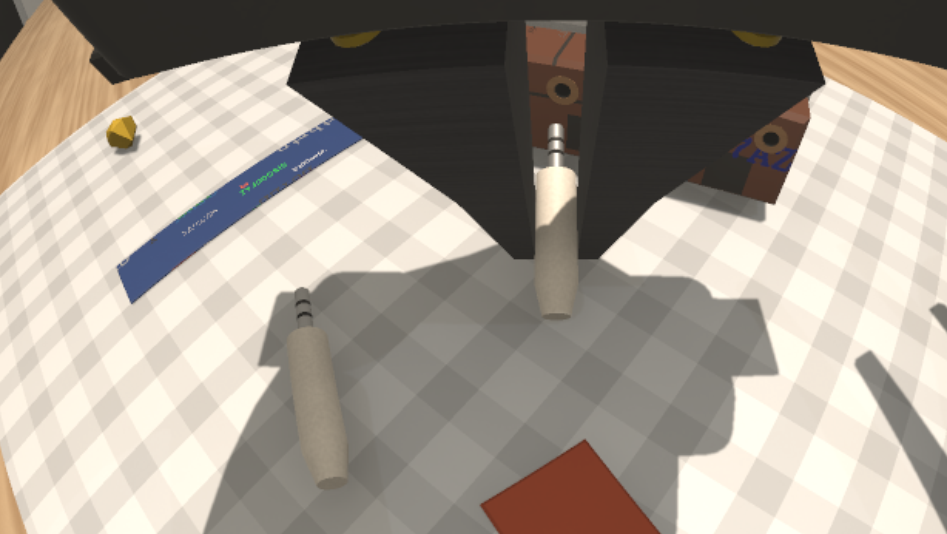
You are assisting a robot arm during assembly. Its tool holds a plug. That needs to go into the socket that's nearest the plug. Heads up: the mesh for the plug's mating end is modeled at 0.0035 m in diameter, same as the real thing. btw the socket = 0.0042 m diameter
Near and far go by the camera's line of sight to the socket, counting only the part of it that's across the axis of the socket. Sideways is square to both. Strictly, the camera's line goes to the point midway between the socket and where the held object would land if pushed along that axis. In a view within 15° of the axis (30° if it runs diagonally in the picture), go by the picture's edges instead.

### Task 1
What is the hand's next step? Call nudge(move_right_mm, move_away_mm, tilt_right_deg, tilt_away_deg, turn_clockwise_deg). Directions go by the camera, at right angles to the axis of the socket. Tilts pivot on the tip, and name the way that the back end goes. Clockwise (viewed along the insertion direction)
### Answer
nudge(-2.9, -4.7, -23, -14, 0)
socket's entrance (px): (562, 90)
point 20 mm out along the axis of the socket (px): (536, 134)
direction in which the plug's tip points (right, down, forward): [-0.01, -0.96, 0.29]
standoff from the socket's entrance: 8 mm
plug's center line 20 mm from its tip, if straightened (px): (528, 176)
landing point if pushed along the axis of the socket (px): (565, 109)
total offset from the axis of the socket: 6 mm
